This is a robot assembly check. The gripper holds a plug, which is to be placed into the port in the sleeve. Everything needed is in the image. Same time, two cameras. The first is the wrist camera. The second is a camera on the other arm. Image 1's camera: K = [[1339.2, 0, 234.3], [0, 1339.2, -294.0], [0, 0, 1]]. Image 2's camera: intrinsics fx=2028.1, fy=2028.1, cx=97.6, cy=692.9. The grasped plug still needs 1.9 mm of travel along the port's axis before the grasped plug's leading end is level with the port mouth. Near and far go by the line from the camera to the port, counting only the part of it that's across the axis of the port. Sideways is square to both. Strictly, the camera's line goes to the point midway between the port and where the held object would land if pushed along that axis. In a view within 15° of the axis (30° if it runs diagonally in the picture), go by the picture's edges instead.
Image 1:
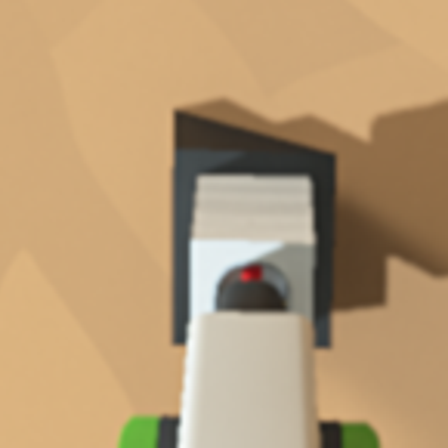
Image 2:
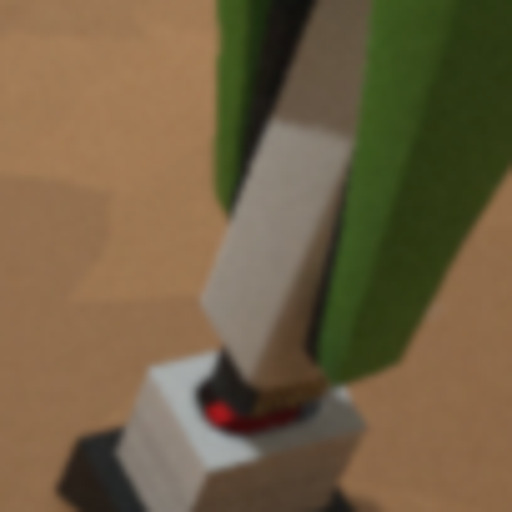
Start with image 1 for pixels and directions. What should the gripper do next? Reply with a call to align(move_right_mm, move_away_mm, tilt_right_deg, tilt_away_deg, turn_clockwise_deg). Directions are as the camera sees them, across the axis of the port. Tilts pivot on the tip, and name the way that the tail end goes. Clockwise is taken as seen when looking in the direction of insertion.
align(0.0, 0.3, 0, 0, 0)
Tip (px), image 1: [251, 332]
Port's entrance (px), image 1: [251, 322]
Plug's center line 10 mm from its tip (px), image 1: [250, 411]
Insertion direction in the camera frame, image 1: [0.02, -0.15, 0.99]
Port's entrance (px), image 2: [259, 398]
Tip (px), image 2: [270, 382]
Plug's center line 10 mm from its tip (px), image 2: [307, 299]
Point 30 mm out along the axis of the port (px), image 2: [385, 124]
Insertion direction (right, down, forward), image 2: [-0.22, 0.50, 0.84]
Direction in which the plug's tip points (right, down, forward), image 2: [-0.21, 0.50, 0.84]
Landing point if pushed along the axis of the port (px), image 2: [263, 397]
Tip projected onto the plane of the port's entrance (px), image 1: [251, 319]

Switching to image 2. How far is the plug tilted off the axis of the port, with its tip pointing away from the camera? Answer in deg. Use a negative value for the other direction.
0

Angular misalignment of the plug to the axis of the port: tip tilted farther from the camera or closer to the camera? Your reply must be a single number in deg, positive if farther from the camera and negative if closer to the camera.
0
